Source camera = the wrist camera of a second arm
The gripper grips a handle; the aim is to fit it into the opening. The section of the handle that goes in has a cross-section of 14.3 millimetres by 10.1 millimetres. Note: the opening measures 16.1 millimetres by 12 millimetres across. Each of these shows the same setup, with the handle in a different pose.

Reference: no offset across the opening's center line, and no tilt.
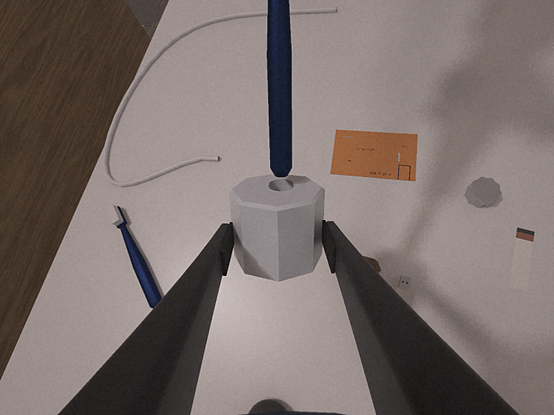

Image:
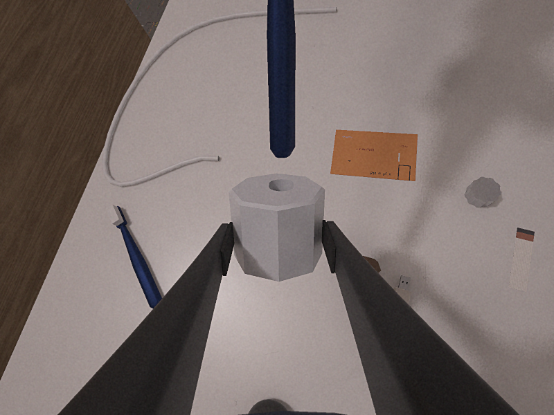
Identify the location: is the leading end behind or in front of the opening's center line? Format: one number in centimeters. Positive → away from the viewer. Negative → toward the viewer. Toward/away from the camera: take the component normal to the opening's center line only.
0.53
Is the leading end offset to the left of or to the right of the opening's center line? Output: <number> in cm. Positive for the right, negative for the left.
0.10
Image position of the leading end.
(282, 155)

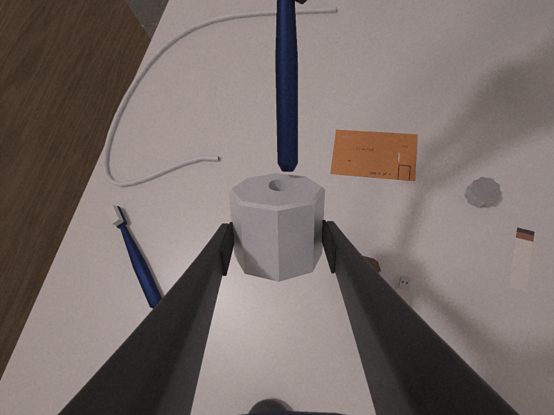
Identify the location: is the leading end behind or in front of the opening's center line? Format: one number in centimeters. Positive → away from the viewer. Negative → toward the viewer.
0.90
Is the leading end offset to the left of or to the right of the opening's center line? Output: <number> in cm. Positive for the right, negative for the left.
0.32
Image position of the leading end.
(287, 170)

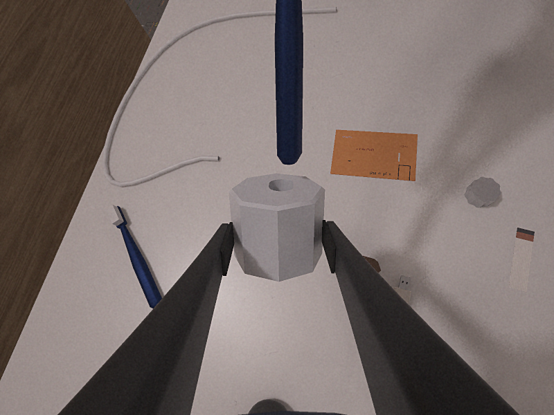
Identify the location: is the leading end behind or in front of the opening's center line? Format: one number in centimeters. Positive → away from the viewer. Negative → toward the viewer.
0.15
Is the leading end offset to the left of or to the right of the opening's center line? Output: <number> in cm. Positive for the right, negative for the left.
0.41
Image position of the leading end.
(289, 162)

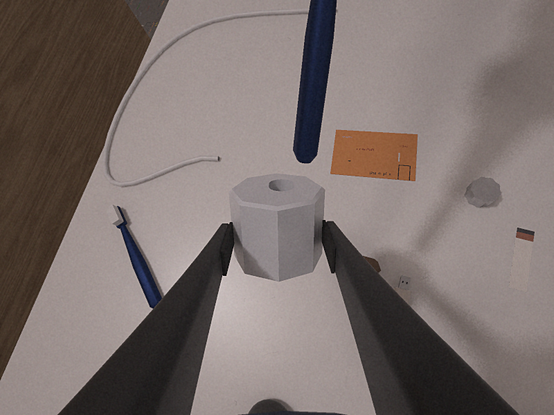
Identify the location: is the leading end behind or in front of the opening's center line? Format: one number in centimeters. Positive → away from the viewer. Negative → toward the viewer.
0.08
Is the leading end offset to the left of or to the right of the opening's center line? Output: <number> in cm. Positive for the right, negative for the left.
1.06
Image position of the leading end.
(303, 160)

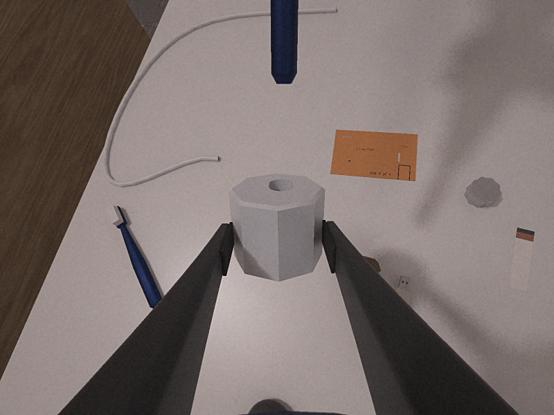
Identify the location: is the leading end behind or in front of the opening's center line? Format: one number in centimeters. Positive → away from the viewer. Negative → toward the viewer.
0.29
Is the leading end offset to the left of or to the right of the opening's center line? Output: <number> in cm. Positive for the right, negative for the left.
0.19
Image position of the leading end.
(284, 83)

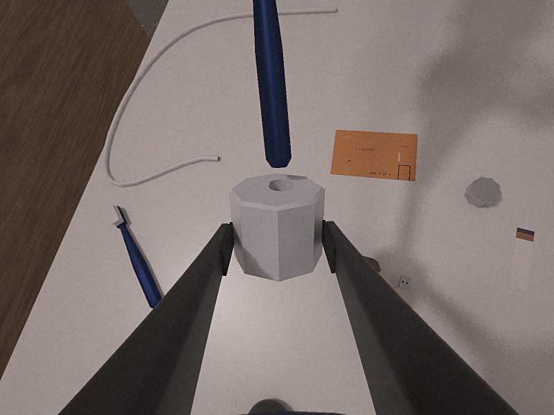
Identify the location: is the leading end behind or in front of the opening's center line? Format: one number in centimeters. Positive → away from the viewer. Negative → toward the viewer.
0.17
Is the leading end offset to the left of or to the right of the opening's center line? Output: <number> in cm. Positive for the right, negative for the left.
-0.08
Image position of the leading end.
(279, 166)

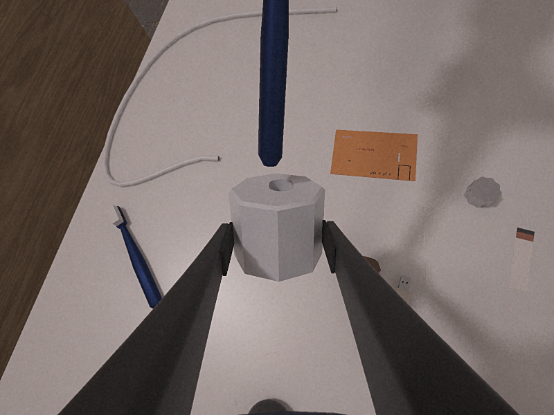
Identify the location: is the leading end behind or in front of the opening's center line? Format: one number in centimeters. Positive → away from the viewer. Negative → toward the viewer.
-0.48
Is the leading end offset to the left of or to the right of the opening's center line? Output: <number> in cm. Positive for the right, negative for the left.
-0.52
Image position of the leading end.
(269, 163)
